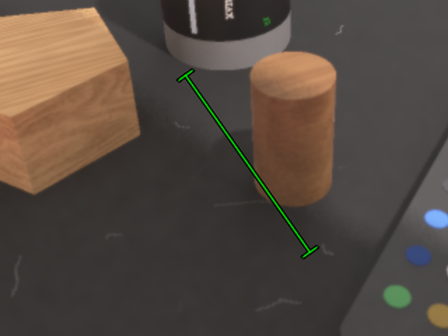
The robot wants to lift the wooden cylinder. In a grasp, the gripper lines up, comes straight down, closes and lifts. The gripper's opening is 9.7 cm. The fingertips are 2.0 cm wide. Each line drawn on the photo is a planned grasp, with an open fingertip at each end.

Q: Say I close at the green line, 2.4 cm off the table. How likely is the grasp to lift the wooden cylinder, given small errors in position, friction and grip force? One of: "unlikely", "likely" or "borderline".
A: unlikely
